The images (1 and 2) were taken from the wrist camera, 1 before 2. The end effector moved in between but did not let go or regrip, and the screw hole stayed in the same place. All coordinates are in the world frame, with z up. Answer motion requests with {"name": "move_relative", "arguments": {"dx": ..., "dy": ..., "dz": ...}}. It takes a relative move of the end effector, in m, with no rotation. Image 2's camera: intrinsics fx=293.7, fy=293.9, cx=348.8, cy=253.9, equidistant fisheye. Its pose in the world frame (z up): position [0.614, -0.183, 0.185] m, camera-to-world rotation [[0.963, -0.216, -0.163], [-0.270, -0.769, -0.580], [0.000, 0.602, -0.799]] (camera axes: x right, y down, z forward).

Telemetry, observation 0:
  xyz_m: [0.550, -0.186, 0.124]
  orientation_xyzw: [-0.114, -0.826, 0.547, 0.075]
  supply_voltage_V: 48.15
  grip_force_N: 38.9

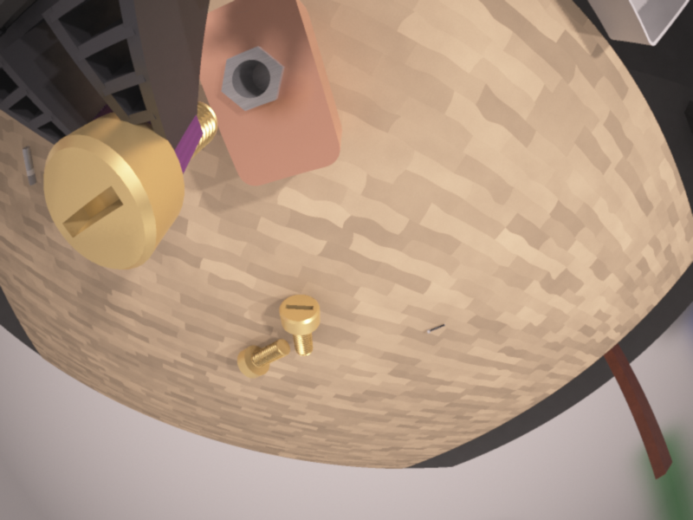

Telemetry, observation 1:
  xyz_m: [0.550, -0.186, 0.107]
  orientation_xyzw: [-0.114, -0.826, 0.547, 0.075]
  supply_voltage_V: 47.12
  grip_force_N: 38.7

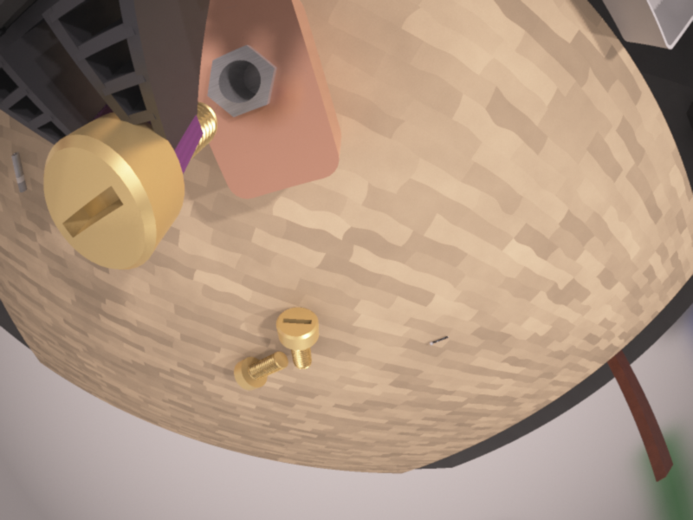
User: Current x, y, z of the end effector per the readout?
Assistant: [0.550, -0.186, 0.107]
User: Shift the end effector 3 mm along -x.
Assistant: {"name": "move_relative", "arguments": {"dx": -0.003, "dy": 0.000, "dz": 0.000}}
